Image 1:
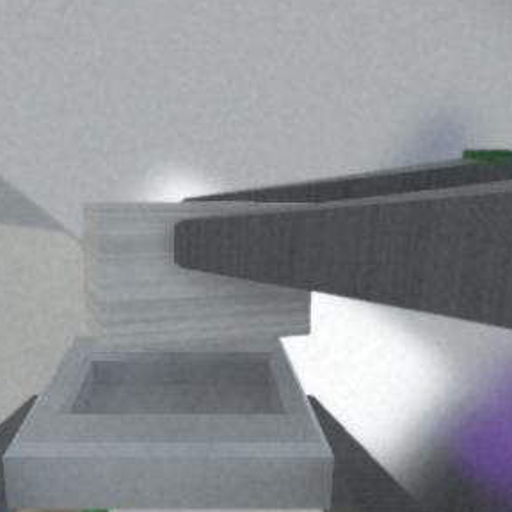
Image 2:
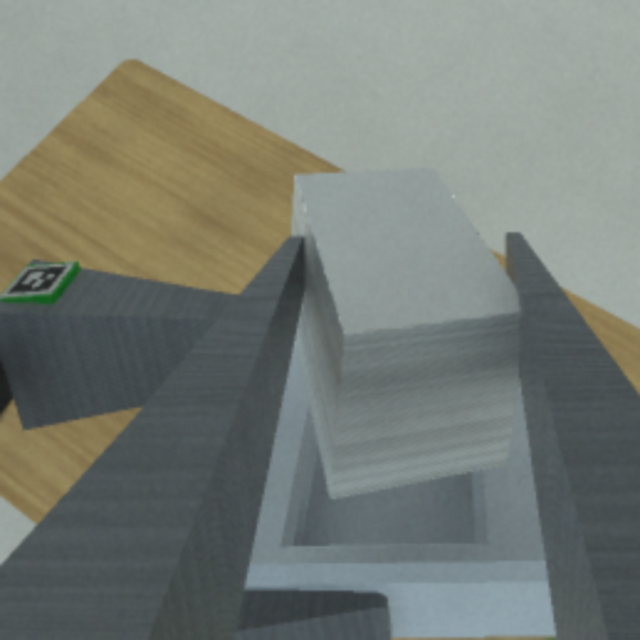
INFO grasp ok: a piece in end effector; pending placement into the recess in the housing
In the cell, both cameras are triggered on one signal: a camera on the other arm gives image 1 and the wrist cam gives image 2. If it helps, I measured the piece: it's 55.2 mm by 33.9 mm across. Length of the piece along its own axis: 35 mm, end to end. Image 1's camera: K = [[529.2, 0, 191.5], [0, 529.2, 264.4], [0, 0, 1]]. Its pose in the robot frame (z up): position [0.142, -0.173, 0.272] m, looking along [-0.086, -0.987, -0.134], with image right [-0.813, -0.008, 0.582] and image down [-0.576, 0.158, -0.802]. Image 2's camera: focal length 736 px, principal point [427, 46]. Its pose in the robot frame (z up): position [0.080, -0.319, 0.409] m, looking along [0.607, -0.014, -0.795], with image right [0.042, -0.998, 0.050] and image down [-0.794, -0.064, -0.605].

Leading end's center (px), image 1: [191, 328]
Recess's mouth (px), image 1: [179, 379]
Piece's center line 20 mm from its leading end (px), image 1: [192, 257]
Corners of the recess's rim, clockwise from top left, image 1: [92, 354], [268, 354], [288, 410], [66, 410]
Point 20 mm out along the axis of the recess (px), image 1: [178, 313]
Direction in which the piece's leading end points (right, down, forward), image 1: [0.00, 0.99, 0.12]
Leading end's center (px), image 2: [383, 374]
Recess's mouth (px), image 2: [391, 421]
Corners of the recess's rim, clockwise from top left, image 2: [329, 338], [463, 336], [477, 535], [292, 538]
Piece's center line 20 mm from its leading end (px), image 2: [391, 296]
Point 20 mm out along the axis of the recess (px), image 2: [389, 347]
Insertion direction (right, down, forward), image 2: [0.01, 0.96, 0.29]
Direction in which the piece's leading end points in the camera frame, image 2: [-0.11, 0.95, 0.30]
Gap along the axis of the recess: 16.0 mm
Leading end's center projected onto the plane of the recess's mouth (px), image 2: [385, 434]
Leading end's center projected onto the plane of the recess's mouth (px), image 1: [191, 381]
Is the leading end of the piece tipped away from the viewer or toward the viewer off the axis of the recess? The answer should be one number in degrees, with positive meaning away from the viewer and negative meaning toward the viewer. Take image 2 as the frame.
1
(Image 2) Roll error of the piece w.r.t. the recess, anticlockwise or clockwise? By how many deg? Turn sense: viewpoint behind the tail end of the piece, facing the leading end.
18 degrees anticlockwise
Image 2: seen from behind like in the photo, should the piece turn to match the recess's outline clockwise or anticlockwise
clockwise
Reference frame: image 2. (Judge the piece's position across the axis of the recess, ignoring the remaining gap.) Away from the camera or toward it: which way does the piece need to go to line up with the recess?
away
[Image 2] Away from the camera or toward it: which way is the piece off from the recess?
toward
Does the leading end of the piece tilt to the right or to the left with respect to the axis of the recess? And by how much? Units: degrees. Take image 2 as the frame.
7 degrees left
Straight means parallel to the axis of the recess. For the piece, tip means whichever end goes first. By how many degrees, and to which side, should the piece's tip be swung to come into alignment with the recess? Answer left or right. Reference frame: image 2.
7 degrees, right
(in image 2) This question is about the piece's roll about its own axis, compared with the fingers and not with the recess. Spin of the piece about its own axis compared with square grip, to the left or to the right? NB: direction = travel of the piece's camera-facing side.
Right
